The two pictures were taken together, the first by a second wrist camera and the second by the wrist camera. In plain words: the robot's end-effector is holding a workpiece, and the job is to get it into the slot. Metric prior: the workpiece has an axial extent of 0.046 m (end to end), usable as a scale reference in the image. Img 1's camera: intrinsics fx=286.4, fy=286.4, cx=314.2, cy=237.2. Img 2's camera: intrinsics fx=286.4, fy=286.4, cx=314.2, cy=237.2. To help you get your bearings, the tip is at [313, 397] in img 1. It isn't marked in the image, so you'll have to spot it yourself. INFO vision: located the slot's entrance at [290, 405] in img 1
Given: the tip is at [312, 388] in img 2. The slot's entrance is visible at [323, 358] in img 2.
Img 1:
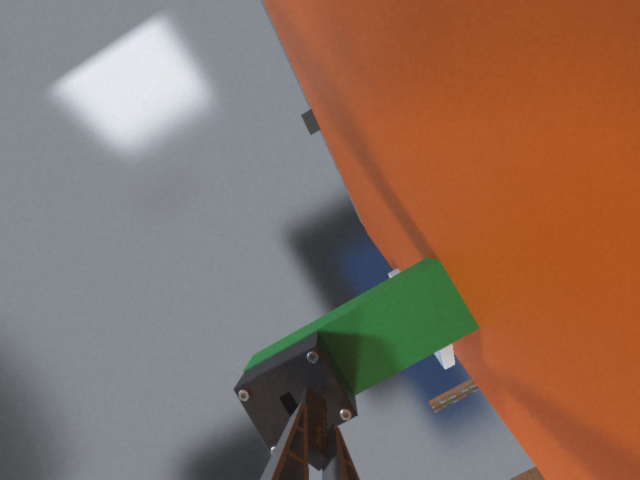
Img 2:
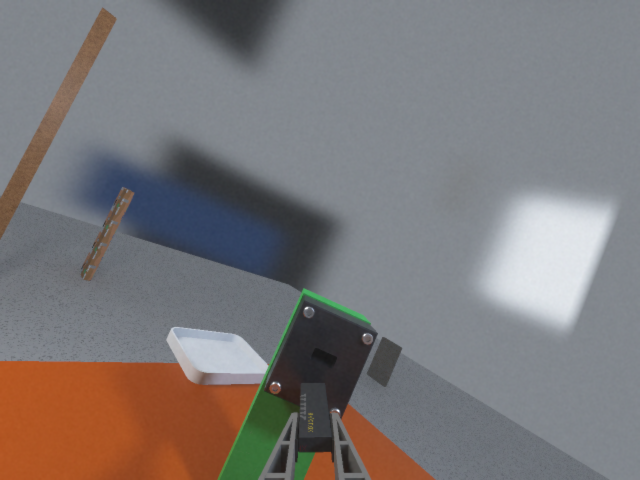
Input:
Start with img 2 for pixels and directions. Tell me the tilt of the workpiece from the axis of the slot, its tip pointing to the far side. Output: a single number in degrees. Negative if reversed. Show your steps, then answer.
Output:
If it were straight, the workpiece would be seen about 25° from end-on
It's seen about 28° from end-on
Its back end leans 28 - 25 = 3° to the far side, so its tip points to the near side
Answer: -3
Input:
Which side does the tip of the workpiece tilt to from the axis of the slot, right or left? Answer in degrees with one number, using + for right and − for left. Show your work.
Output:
Tip at [312, 388]
30 mm back along its center line: [314, 420]
If it were straight, that would be at [315, 417]
The difference has a component of 1.1 px left
At about 2.04 px/mm, that's 1.1 / 2.04 = 0.5 mm
Its back end leans asin(0.5 / 30) = 1° that way, so its tip points right
Answer: 1
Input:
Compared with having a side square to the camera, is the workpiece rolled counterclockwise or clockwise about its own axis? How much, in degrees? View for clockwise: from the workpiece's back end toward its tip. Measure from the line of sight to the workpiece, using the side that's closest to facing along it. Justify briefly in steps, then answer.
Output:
Across its tip, its midline runs from [300, 388] to [325, 388]
Square to the camera, that would run from [300, 389] to [325, 387]
So it's rolled about 2° clockwise
Answer: Clockwise, 2 degrees
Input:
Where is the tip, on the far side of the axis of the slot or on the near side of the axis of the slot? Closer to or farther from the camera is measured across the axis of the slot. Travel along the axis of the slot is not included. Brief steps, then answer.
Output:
Img 2: tip at [312, 388], slot at [323, 358]
Img 1: tip at [313, 397], slot at [290, 405]
Let g be the gap along the axis, d the offset away from img 2's camera, and s the offset to the right in img 2
s ≈ -9.0 mm
In img 2 it looks 15.1 mm out along the axis: 0.35 g + 0.94 d + 0.06 s = 15.1
In img 1 it looks -7.1 mm out along the axis: 0.53 g - 0.82 d - 0.21 s = -7.1
Solving: g = 5.6 mm, d = 14.6 mm
Answer: Far side
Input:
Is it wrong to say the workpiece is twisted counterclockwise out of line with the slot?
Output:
No
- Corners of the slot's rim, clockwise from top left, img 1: [278, 397], [289, 391], [302, 413], [291, 418]
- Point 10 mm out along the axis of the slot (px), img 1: [287, 415]
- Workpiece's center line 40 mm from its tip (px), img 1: [311, 445]
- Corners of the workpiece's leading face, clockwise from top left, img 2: [300, 382], [325, 382], [325, 394], [300, 394]
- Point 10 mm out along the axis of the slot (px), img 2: [325, 364]
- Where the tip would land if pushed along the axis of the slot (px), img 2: [312, 384]
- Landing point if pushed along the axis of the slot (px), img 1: [314, 392]
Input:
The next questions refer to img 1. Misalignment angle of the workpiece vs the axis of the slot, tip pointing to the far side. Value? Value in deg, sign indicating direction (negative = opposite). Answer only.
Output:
2
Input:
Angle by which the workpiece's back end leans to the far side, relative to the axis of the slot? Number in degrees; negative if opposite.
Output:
-2
